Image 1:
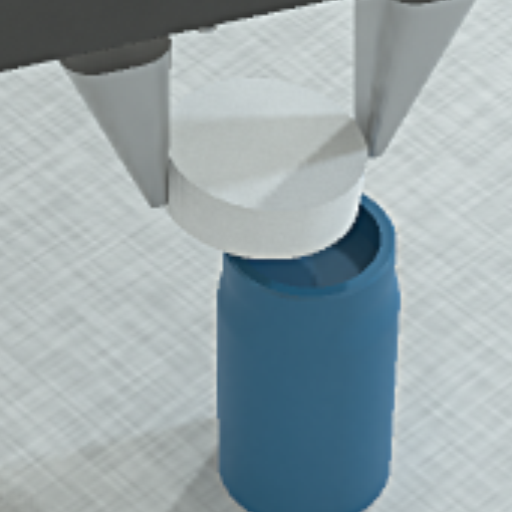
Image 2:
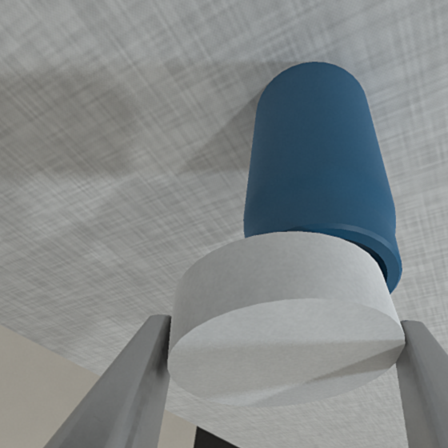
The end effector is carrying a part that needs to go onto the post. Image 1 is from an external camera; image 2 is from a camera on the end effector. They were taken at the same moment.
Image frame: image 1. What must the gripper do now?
Tilt the part's rear end 7° left and 3° closer to the camera, pivoting on its leading end. Shift the part 12.0 mm right and 2.7 mm closer to the camera. Then push it straight on.
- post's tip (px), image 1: [310, 237]
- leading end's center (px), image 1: [257, 192]
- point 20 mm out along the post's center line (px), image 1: [311, 173]
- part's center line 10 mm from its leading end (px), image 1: [263, 158]
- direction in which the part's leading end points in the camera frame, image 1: [-0.10, 0.70, 0.71]
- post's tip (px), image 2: [321, 281]
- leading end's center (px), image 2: [279, 303]
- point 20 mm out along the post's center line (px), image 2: [325, 354]
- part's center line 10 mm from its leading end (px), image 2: [284, 344]
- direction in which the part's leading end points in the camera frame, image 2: [-0.09, -0.76, 0.64]
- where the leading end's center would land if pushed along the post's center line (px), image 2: [280, 264]
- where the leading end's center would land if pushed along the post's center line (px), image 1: [257, 228]
